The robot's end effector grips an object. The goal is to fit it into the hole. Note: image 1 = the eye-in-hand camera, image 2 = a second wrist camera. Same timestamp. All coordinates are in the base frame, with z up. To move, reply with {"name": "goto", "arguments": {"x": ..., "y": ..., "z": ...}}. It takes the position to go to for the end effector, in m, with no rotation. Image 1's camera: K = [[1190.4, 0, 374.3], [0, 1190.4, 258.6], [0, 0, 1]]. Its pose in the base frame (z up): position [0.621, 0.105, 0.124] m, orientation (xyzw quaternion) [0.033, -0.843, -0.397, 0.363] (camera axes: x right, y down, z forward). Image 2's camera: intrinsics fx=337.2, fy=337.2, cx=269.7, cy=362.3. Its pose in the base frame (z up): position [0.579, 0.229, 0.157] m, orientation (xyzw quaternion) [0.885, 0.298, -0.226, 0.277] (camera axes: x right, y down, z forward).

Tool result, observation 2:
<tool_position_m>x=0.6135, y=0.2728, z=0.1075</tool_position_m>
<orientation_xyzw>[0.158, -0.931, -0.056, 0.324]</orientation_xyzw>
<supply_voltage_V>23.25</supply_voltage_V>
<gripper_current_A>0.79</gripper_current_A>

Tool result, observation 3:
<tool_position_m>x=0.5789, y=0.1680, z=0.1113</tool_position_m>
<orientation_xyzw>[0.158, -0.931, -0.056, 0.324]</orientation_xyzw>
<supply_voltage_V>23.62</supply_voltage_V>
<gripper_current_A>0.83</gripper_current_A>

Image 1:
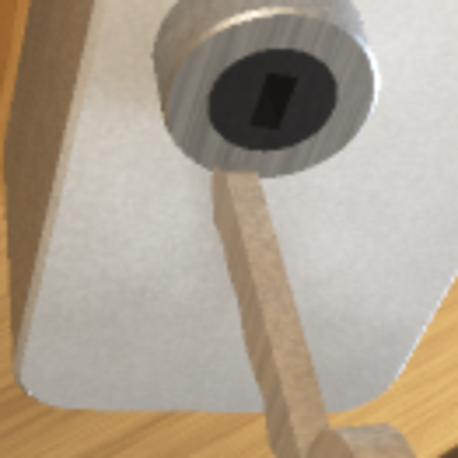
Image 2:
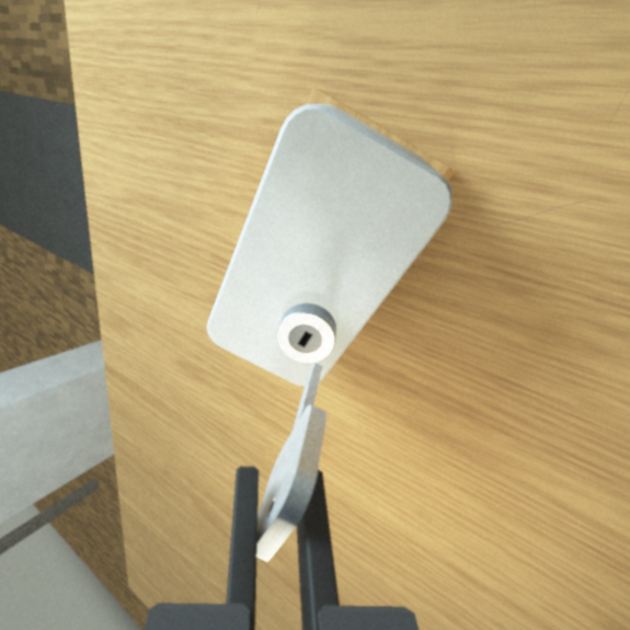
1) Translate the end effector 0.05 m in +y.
{"name": "goto", "arguments": {"x": 0.5789, "y": 0.2180, "z": 0.1113}}

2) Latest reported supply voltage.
23.62 V
